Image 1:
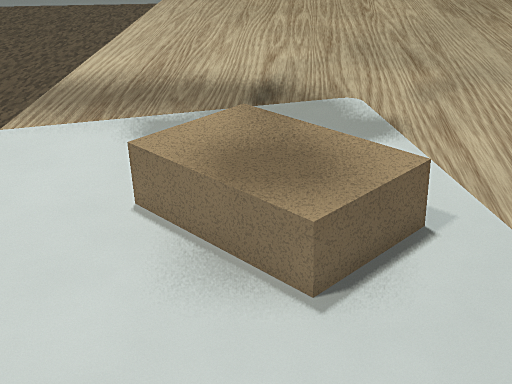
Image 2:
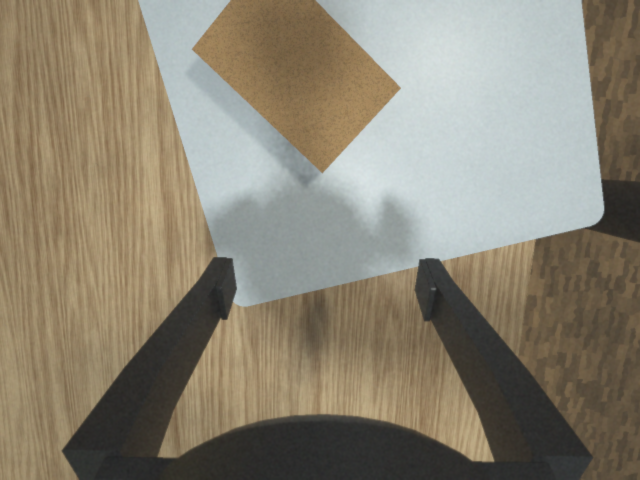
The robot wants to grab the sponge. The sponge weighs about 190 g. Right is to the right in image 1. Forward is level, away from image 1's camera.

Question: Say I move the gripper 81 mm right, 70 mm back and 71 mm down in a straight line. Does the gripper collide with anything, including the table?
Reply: No
